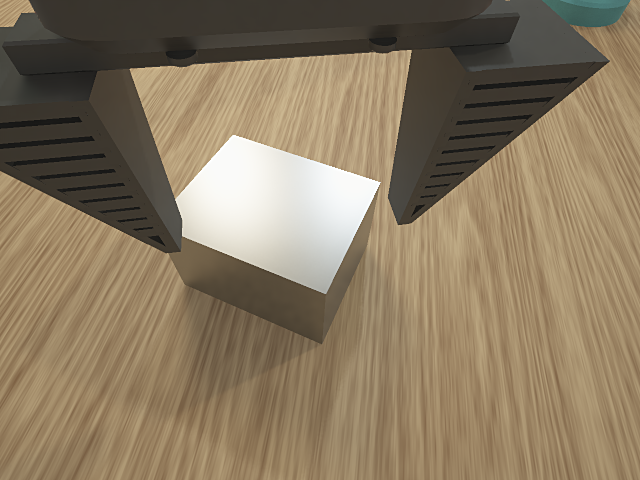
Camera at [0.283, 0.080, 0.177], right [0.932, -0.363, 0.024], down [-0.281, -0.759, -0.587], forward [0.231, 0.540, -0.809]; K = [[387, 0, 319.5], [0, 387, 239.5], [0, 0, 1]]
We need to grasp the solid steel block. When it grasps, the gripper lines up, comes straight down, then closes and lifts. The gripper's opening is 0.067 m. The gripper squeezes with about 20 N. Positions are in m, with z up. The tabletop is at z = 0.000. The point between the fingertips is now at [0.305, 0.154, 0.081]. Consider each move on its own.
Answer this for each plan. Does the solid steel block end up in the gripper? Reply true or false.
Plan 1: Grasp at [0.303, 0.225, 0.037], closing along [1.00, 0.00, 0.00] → false
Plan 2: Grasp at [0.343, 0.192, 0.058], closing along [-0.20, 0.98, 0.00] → false
